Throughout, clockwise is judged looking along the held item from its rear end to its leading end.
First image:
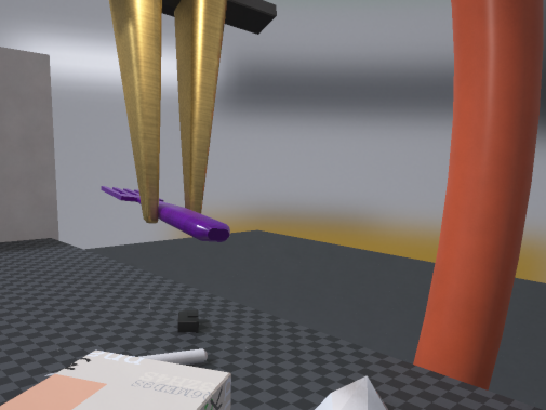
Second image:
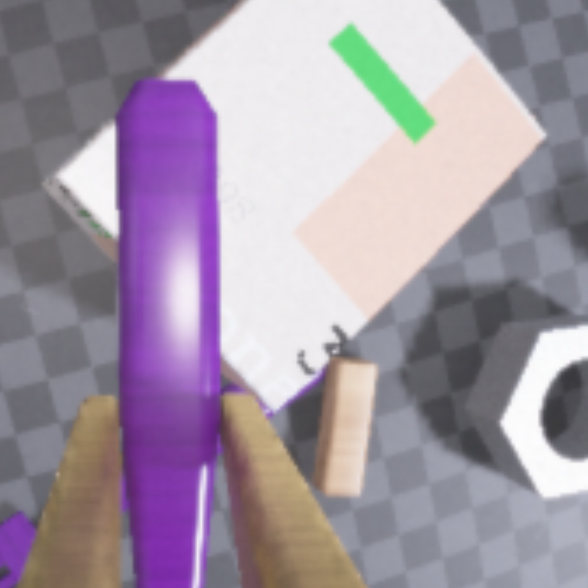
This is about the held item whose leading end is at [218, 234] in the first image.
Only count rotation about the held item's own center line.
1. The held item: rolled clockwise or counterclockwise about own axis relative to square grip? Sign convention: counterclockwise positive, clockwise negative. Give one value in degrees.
0.0
